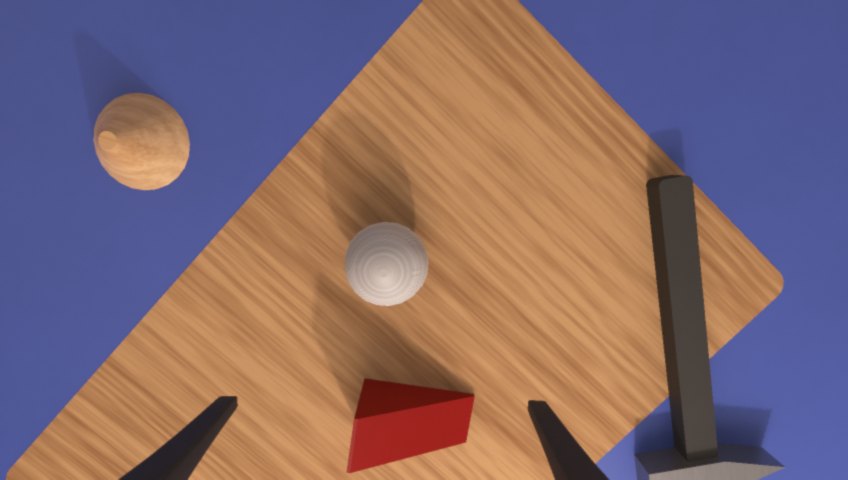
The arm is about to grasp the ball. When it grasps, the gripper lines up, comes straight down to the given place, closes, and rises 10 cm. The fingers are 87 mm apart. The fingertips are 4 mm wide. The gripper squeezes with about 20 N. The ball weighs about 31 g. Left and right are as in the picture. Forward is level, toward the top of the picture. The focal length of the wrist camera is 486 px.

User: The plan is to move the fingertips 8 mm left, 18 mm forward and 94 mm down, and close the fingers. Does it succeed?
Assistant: No

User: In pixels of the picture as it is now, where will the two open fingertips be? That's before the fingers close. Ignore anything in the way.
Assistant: (290, 270) and (469, 273)

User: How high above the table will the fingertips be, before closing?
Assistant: 56 mm
